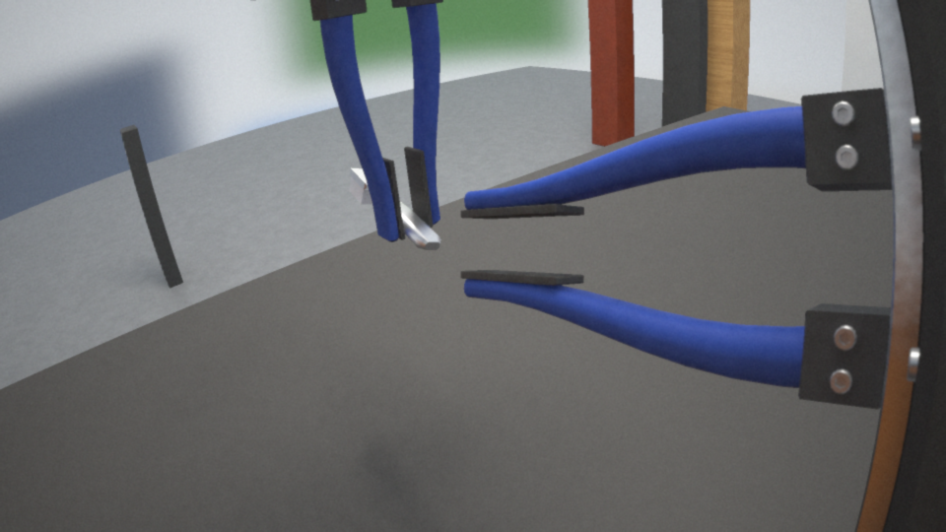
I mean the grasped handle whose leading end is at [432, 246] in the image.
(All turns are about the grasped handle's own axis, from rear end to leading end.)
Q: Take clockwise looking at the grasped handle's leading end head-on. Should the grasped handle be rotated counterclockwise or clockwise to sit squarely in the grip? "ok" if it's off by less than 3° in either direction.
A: Counterclockwise
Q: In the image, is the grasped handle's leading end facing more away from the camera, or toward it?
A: Toward
